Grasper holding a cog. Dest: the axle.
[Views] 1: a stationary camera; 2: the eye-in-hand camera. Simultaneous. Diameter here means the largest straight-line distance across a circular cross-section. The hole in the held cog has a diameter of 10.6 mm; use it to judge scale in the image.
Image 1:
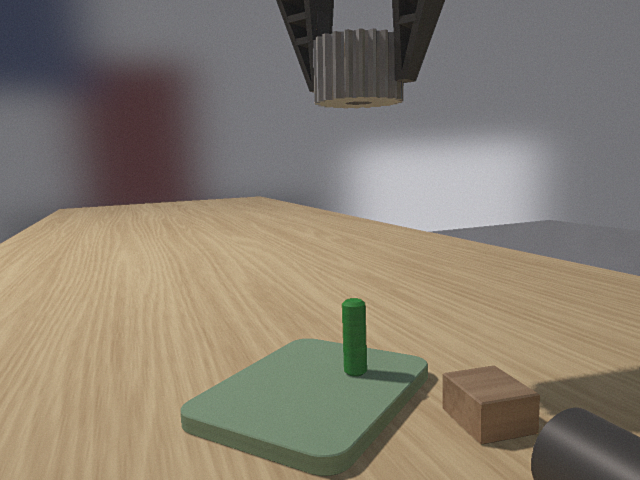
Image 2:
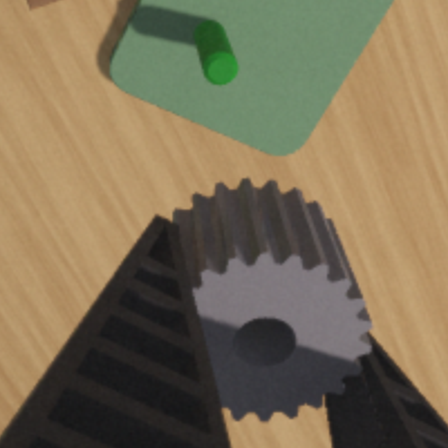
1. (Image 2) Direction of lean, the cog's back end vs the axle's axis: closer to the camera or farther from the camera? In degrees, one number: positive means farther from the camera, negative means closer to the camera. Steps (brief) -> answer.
Leading end at [246, 257]
20 mm back along its center line: [261, 326]
If it were straight, that would be at [263, 324]
The difference has a component of 1.2 px farther from the camera
At about 4.72 px/mm, that's 1.2 / 4.72 = 0.3 mm
Its back end leans asin(0.3 / 20) = 1° that way, so its leading end points closer to the camera
=> 1
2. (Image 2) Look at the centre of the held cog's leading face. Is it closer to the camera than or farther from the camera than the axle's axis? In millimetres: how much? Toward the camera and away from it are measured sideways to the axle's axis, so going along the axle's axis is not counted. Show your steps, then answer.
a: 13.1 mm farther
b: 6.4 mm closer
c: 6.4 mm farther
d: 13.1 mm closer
Image 2: leading end at [246, 257], axle at [221, 70]
Image 1: leading end at [358, 103], axle at [353, 300]
Let g be the gap along the axis, d the offset away from image 2's camera, and s the offset to the right in image 2
s ≈ -6.2 mm
In image 2 it looks 36.1 mm out along the axis: 0.38 g + 0.92 d + 0.03 s = 36.1
In image 1 it looks 78.9 mm out along the axis: 0.96 g + 0.26 d - 0.07 s = 78.9
Solving: g = 80.0 mm, d = 6.4 mm
=> c
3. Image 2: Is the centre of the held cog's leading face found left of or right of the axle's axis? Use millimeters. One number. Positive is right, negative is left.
-6.2
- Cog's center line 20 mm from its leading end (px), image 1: [358, 51]
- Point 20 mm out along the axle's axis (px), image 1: [352, 252]
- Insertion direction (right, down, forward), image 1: [0.04, 0.98, 0.17]
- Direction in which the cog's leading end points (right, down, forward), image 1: [0.02, 0.99, 0.15]
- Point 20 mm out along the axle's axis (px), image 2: [230, 98]
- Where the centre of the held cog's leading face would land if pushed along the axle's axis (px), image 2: [205, 96]
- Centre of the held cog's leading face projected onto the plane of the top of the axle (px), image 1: [363, 295]
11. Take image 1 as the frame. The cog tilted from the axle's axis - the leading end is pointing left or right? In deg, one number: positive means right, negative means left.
-1
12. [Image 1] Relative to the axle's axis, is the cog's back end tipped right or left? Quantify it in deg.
Right, 1°
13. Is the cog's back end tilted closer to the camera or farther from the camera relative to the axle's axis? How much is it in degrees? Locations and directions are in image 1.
Farther, 1°
